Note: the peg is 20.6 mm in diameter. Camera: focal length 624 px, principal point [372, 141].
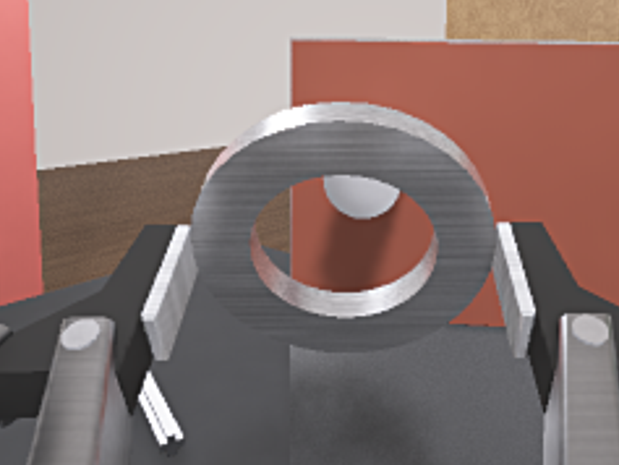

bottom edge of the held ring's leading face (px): [347, 328]
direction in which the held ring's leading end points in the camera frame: [0.00, -0.53, 0.85]
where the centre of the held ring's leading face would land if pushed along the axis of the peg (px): [380, 173]
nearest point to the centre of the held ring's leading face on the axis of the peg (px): [318, 238]
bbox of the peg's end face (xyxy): [323, 141, 400, 218]
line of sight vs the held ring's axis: 40°
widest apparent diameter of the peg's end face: 79 px
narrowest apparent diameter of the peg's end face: 76 px
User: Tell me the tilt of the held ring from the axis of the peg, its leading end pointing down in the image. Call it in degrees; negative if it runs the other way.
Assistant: -25
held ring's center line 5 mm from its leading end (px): [344, 248]
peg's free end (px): [361, 179]
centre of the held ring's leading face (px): [345, 228]
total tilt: 26°
